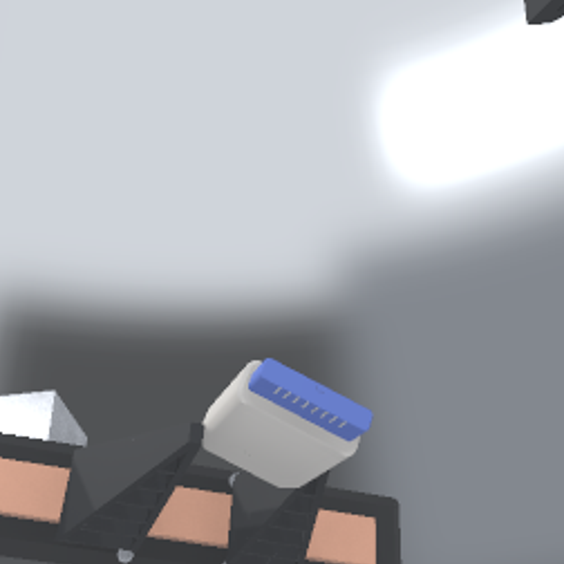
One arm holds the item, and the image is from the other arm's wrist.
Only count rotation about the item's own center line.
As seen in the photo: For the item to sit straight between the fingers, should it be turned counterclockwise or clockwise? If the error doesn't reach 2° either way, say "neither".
Counterclockwise
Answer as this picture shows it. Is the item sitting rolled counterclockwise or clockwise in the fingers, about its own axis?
Clockwise
